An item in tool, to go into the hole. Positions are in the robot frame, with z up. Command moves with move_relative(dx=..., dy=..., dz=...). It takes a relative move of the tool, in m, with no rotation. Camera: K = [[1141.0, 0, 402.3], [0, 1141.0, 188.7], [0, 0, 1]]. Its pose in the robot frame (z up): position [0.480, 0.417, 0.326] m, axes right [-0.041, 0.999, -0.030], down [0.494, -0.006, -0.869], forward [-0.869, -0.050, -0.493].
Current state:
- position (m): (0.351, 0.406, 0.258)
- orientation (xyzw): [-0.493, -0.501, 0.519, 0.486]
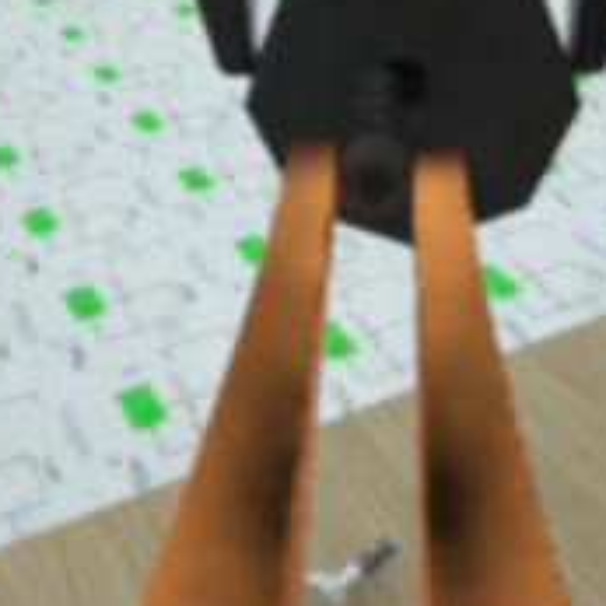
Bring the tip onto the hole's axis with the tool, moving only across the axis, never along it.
move_relative(dx=0.000, dy=0.004, dz=-0.001)
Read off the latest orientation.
[-0.493, -0.501, 0.519, 0.486]
